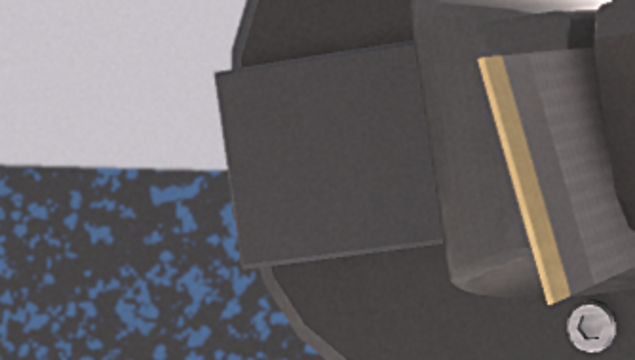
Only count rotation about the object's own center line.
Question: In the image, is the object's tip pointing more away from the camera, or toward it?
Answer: toward
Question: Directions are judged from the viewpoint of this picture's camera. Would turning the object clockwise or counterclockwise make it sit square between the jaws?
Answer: clockwise
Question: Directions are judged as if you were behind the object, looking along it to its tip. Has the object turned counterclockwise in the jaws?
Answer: no
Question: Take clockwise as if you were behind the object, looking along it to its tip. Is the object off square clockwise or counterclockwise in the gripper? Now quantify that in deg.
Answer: 8° clockwise
